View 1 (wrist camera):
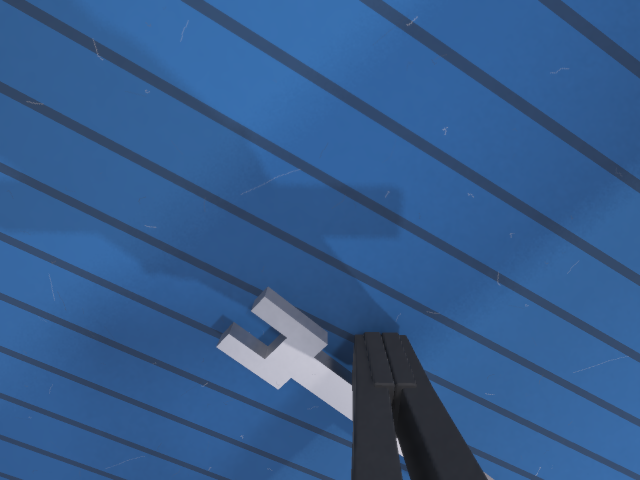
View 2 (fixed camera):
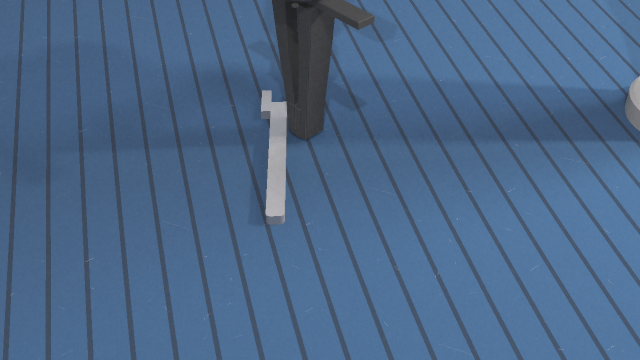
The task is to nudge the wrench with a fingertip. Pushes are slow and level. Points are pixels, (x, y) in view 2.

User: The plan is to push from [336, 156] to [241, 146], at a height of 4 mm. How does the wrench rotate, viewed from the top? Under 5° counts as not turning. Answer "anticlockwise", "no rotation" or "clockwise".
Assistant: clockwise
